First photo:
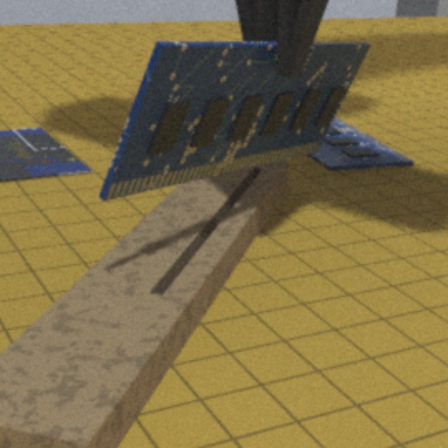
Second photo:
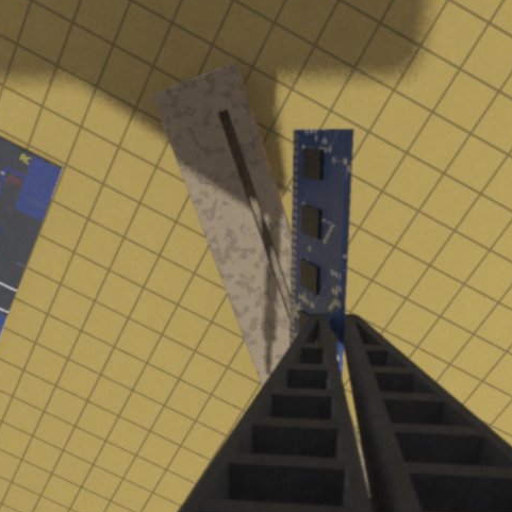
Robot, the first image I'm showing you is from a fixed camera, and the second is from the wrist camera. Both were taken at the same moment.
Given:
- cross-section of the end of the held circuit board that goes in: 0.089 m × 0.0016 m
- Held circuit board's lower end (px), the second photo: x=292, y=293
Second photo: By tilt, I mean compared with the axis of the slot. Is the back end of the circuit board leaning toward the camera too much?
Yes
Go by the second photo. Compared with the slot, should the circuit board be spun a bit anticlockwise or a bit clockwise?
anticlockwise
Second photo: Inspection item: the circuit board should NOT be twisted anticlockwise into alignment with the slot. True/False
False
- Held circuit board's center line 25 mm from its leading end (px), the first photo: x=270, y=75
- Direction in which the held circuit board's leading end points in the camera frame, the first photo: [-0.38, 0.81, 0.45]
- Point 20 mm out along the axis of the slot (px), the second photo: x=271, y=280
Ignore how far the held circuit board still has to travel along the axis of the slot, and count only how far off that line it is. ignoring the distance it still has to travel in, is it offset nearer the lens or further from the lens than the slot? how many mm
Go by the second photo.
further from the lens, 5.7 mm
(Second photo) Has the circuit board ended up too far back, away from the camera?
Yes
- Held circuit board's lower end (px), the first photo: x=227, y=171
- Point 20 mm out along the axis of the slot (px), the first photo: x=221, y=141
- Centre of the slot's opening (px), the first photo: x=217, y=219
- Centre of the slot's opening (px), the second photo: x=272, y=257
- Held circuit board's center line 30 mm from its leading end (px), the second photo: x=336, y=324
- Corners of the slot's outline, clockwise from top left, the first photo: x=253, y=168, x=262, y=169, x=164, y=293, x=150, y=290
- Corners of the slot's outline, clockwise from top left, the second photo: x=218, y=115, x=228, y=112, x=318, y=377, x=309, y=380
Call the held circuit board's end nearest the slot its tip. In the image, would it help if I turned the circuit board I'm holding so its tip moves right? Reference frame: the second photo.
Yes
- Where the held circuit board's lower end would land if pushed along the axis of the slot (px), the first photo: x=224, y=231
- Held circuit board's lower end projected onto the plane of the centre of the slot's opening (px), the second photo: x=291, y=274
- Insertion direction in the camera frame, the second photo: [0.10, -0.39, 0.92]
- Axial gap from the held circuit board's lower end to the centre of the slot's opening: 15.3 mm
